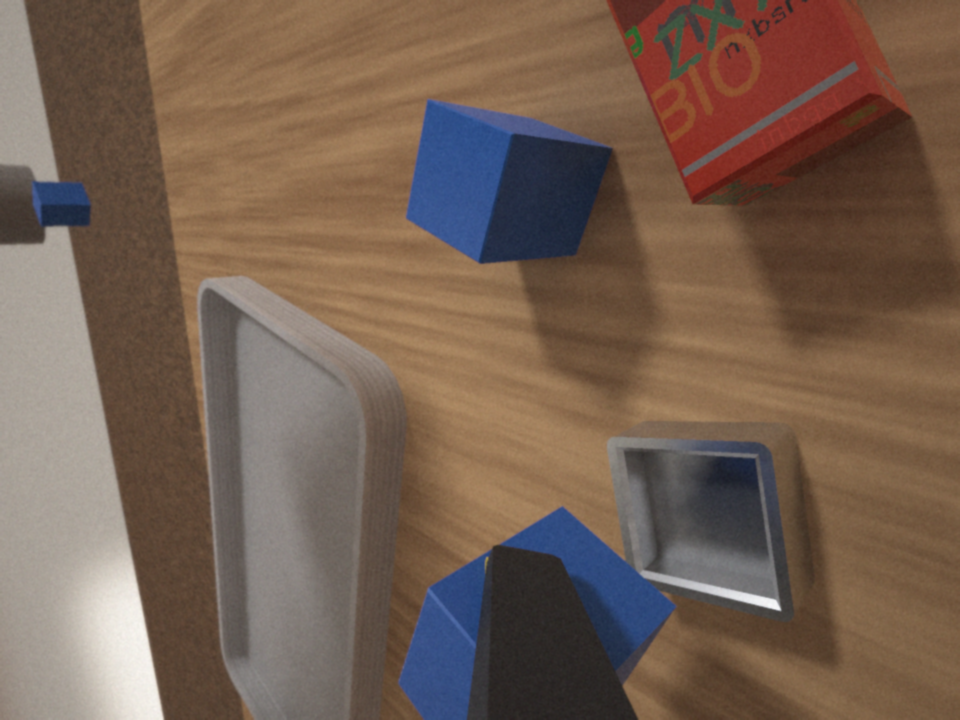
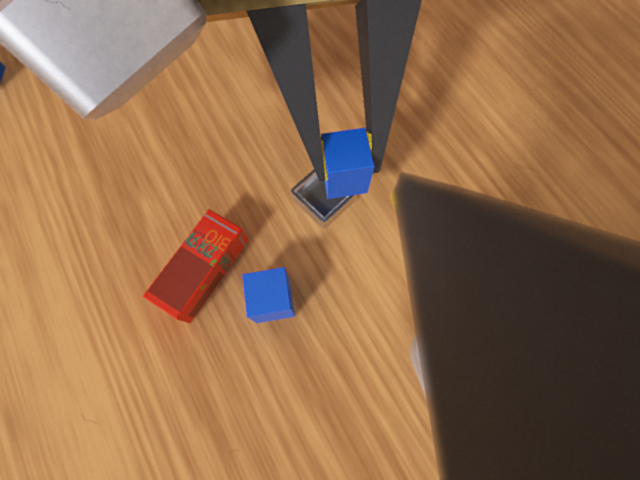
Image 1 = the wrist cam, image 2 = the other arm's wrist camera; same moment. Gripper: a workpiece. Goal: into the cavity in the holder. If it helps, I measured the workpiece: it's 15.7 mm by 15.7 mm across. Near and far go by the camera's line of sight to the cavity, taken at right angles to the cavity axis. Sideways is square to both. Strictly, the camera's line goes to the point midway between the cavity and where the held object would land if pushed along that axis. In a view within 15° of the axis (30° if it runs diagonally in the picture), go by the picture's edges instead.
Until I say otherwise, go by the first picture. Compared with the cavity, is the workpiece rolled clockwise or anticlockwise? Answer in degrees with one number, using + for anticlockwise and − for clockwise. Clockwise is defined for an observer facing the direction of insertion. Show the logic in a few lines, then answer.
Across its leading end, its midline runs from (543, 549) to (647, 649)
Matched to the cavity, that would run from (540, 581) to (652, 614)
So it's rolled about 35° clockwise
=> -35

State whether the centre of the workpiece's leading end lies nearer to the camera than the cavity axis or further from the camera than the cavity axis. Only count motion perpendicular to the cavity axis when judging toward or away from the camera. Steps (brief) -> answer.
The first picture: leading end at (591, 596), cavity at (691, 521)
The second picture: leading end at (344, 178), cavity at (324, 190)
Let g be the gap along the axis, d the offset away from the first picture's camera, and s the offset downward in the first picture
s ≈ -0.9 mm
In the first picture it looks 14.5 mm out along the axis: 0.58 g + 0.81 d + 0.01 s = 14.5
In the second picture it looks 7.9 mm across the axis (right is positive): 1.0 d + 0.07 s = 7.9
Solving: g = 13.9 mm, d = 8.0 mm
=> further

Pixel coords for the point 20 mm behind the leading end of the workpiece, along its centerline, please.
(469, 700)

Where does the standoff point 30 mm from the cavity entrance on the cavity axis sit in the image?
(540, 653)

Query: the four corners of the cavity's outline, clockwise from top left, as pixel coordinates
(620, 452), (752, 459), (773, 603), (640, 572)

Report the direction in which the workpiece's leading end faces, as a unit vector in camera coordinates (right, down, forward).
[0.70, -0.19, 0.69]

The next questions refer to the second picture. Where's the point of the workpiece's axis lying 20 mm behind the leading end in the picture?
(347, 150)

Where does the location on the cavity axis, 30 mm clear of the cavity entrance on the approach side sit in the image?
(324, 153)

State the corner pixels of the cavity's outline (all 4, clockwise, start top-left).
(296, 190), (324, 165), (352, 190), (324, 216)

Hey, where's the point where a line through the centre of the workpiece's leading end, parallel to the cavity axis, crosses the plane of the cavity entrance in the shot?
(342, 193)

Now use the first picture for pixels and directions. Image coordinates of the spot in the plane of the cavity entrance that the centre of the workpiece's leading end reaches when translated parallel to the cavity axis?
(649, 547)
